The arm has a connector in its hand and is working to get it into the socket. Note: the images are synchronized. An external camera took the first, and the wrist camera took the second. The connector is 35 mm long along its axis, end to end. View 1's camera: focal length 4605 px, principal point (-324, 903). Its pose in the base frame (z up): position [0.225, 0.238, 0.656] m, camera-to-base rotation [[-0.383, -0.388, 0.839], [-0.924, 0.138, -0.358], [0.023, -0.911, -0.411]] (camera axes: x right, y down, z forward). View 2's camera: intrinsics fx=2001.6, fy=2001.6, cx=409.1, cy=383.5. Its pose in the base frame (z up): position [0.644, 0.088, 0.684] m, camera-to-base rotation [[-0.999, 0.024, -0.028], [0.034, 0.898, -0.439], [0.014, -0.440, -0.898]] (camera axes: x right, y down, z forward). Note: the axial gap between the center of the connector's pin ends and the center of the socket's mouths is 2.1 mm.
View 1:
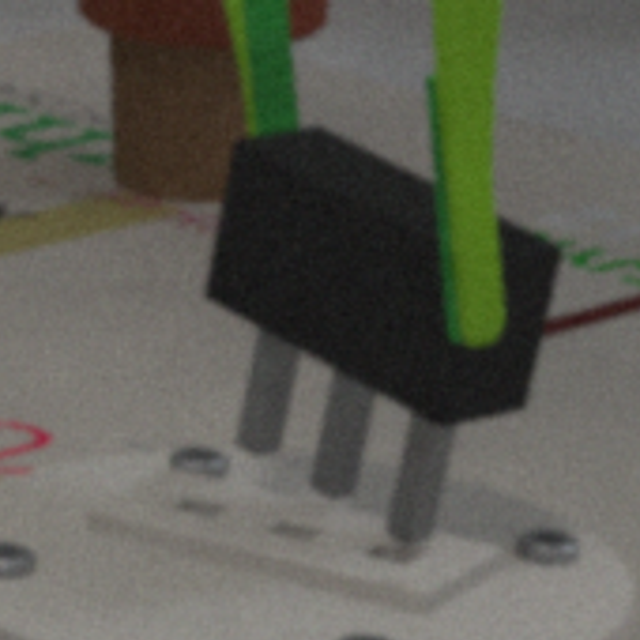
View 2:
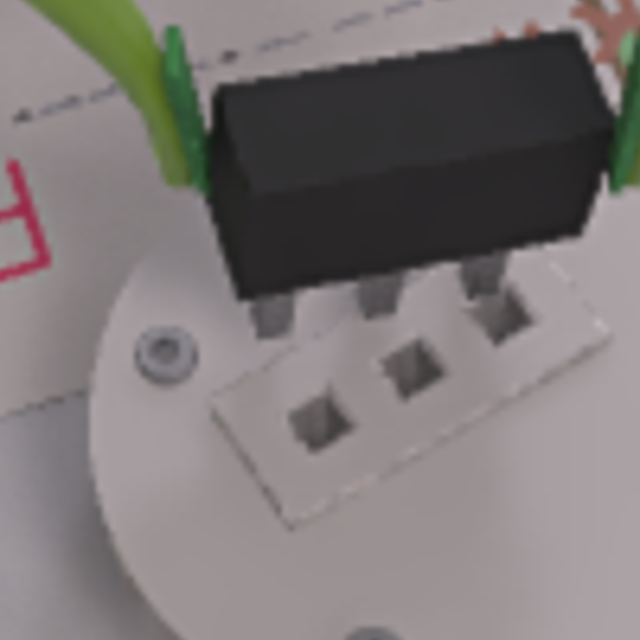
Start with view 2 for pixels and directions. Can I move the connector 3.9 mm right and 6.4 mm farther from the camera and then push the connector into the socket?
No. That move goes the wrong way. Swing the connector's rear end 7° left and 4° closer to the camera, pivoting on its lower end. Twist it 16° counterclockwise, as seen from its rear end. Shift the connector 3.9 mm right and 6.4 mm closer to the camera. Then slide it straight in.

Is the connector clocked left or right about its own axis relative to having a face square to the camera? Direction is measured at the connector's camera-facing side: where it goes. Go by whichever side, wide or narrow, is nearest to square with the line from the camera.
right

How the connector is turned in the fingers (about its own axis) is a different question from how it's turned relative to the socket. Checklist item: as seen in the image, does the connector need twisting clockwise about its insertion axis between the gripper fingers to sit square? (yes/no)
Yes

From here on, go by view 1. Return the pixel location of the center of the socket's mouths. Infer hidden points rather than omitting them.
(294, 526)

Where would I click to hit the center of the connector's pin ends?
(331, 491)

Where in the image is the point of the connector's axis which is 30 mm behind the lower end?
(386, 237)

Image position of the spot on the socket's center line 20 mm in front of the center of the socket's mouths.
(308, 350)

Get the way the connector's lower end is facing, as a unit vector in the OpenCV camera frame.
[-0.13, 0.86, 0.49]

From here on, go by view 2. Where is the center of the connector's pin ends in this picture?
(375, 303)

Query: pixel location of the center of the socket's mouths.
(410, 365)

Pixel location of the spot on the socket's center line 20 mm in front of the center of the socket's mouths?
(413, 275)

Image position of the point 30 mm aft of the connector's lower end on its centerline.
(412, 139)

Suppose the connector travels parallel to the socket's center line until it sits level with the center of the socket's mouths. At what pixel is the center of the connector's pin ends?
(375, 312)

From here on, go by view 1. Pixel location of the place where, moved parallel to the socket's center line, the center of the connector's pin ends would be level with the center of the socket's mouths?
(329, 509)

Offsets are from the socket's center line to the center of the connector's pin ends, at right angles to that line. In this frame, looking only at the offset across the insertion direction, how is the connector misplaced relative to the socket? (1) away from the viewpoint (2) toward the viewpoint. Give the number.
1

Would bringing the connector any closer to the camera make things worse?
No
